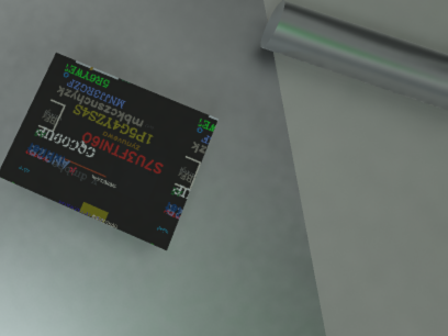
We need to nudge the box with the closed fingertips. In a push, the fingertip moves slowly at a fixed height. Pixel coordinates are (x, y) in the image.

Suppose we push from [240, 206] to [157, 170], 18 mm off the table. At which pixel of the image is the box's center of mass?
[108, 152]

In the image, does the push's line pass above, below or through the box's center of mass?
Through it

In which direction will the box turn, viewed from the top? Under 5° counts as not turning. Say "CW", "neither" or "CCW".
neither
